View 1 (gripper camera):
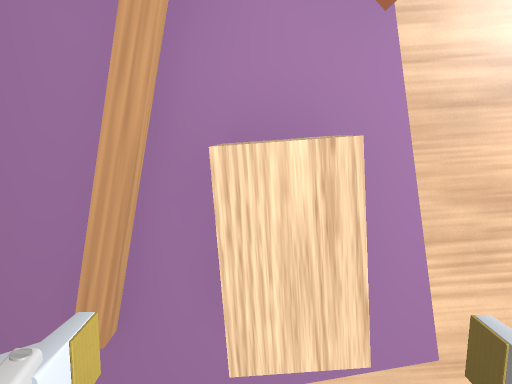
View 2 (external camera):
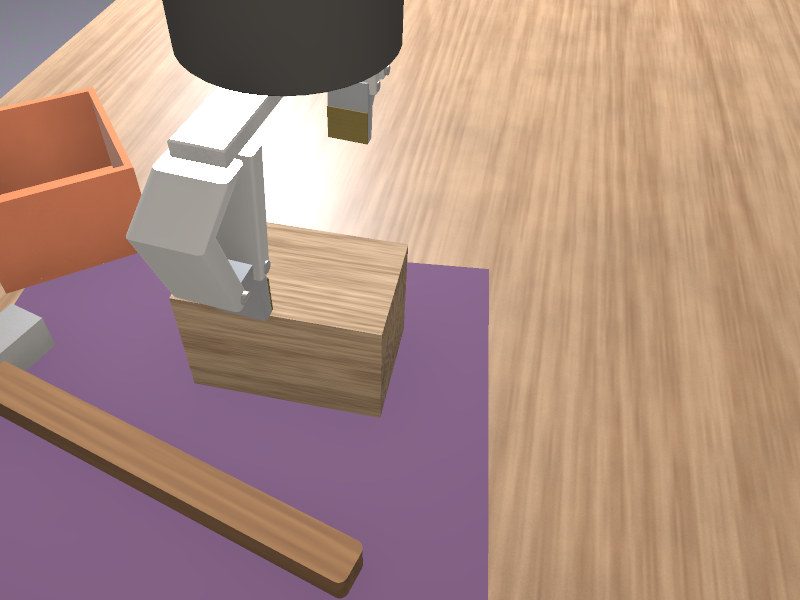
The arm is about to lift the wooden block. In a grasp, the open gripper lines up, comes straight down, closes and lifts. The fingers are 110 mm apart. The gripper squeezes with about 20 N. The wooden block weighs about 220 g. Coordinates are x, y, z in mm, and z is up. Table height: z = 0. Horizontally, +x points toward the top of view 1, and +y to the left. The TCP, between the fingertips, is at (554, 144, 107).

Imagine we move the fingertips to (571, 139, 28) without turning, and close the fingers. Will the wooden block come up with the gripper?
Yes

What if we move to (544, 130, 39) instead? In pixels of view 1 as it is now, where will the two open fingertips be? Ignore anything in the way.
(186, 285) and (415, 287)

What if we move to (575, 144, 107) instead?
(95, 274) and (472, 277)

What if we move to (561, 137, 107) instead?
(120, 319) and (491, 321)
